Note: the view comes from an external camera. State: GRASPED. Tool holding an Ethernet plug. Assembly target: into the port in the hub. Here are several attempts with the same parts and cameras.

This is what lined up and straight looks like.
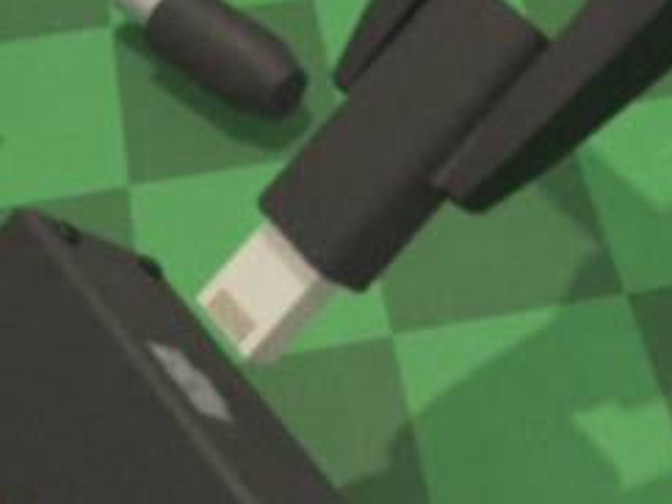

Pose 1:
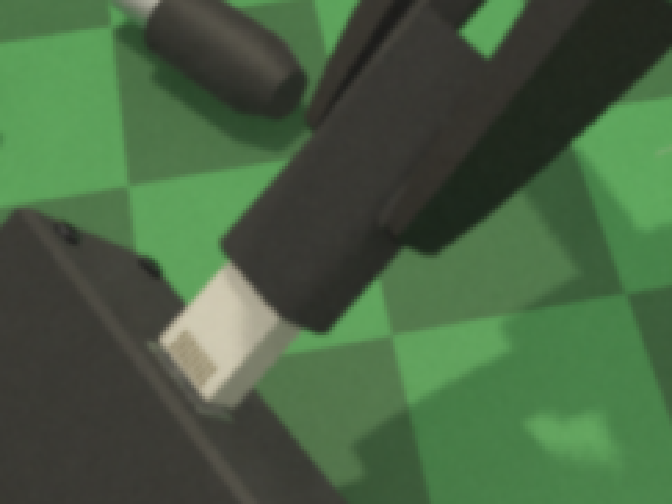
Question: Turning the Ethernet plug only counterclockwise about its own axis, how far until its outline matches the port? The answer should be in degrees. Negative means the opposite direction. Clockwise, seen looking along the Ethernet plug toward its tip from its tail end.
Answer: 0
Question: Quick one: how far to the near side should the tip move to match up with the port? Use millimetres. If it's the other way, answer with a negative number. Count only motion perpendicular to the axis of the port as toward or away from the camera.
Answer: 0
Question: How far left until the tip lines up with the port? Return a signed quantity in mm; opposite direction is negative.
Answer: 0
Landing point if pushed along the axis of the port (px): [189, 381]

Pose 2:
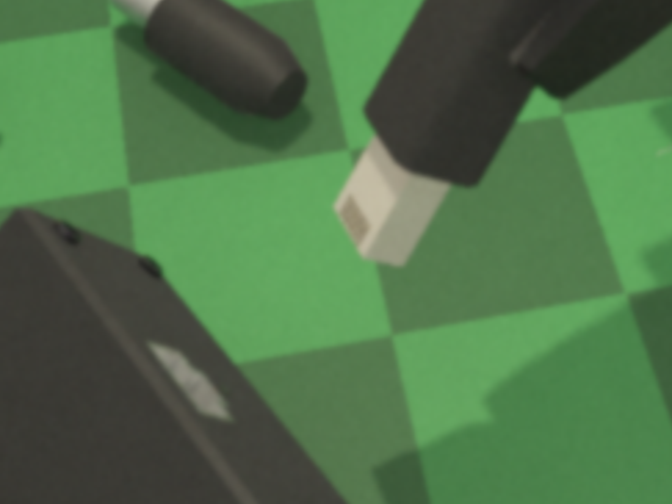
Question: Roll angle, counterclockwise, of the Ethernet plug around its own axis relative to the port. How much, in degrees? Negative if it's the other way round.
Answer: -20
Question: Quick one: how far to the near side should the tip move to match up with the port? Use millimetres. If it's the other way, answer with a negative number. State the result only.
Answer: 9
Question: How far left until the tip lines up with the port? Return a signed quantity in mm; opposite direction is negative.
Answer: 5
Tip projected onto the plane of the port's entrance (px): [228, 393]

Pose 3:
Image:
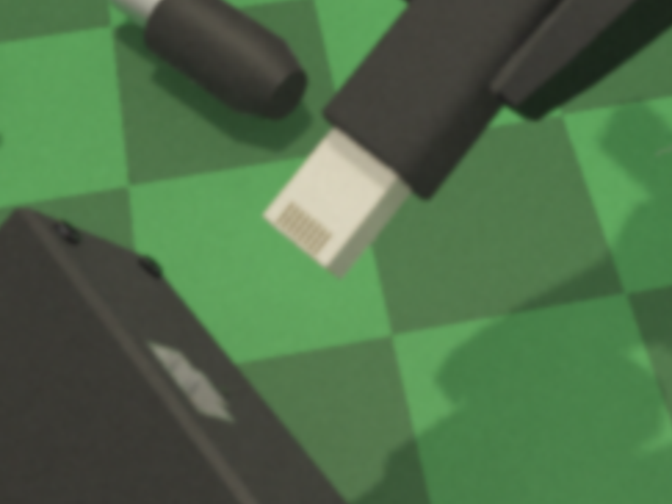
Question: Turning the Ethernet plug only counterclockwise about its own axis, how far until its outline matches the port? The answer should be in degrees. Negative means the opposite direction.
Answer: -6
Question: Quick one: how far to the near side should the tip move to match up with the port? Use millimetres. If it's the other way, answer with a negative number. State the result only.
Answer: -1
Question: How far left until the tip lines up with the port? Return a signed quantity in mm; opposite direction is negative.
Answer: -1
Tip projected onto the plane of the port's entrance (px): [184, 380]

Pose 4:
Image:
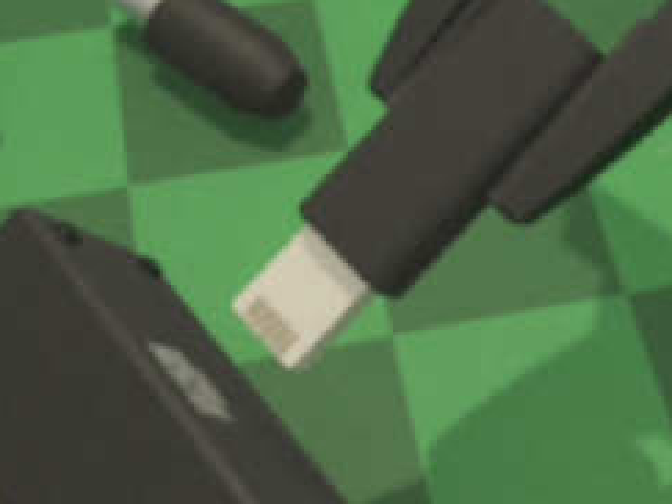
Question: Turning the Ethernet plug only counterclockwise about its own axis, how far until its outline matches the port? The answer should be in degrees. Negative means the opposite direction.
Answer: -13
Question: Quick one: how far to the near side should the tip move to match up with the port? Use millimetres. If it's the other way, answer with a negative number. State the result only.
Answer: -2
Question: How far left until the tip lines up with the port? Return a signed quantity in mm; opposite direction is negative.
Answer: 4
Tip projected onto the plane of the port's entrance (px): [208, 405]

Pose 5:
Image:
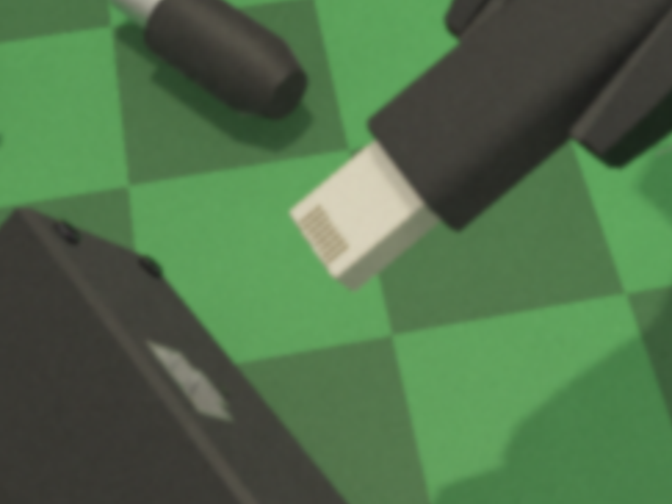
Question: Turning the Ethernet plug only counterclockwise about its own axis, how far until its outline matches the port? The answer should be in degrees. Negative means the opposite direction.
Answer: 0
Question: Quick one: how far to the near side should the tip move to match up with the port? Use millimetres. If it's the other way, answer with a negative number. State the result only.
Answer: -4
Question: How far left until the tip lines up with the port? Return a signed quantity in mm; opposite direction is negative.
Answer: 2
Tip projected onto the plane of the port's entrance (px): [193, 396]

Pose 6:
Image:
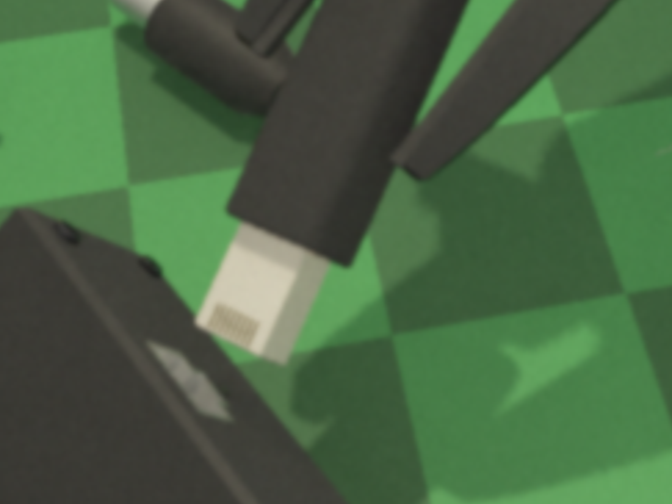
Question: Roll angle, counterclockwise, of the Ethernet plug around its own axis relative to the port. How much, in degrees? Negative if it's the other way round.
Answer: -2
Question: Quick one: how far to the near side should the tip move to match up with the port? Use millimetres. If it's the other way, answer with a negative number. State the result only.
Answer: 3
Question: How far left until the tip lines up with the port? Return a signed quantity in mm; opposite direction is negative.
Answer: 2
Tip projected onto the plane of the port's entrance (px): [203, 386]

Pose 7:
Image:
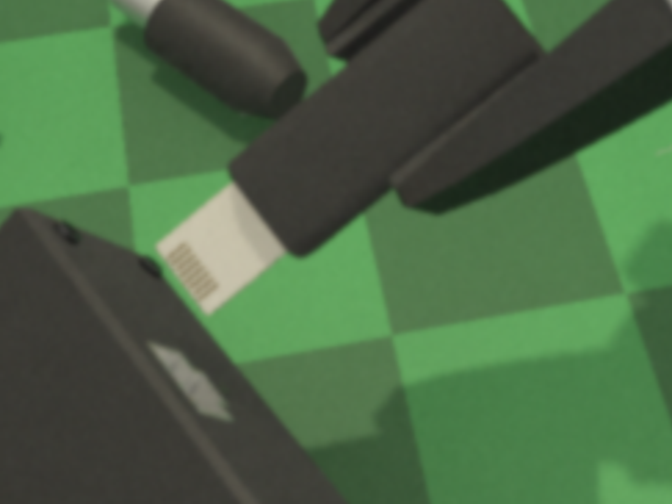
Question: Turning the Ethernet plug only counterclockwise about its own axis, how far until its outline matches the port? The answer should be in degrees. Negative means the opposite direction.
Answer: -26
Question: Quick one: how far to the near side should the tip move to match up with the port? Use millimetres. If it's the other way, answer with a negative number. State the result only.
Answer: 6
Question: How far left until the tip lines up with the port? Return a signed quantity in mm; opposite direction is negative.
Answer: -9
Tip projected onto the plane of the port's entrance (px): [145, 325]
